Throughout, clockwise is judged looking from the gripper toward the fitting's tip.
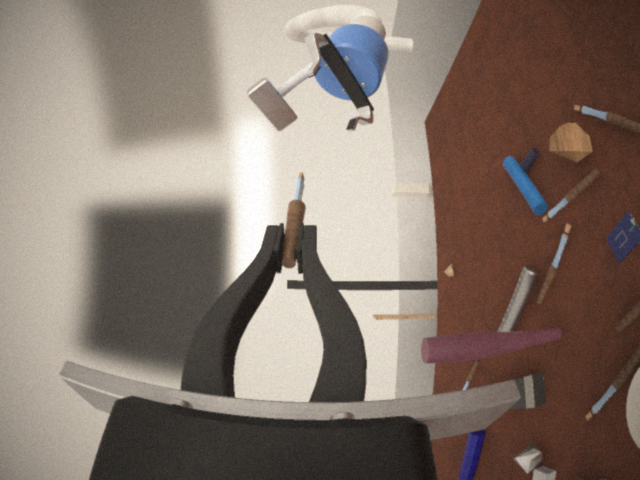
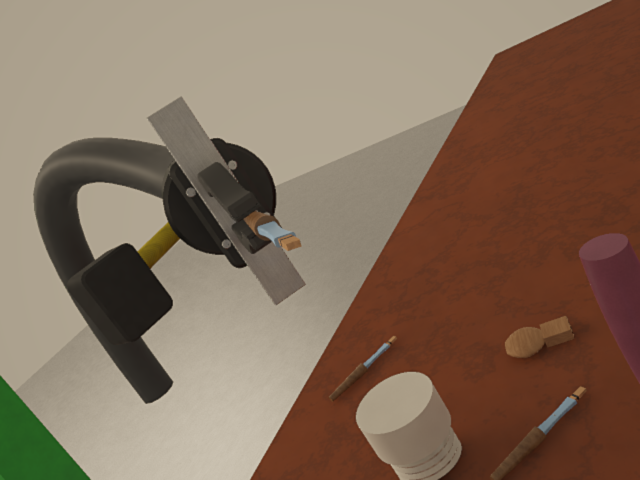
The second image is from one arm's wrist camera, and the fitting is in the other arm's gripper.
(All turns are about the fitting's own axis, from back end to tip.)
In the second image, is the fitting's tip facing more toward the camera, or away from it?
Toward
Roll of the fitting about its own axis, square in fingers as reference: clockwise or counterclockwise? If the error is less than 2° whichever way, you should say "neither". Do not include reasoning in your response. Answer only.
Counterclockwise
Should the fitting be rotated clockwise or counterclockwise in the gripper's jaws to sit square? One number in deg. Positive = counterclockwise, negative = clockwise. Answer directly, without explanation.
-15.9
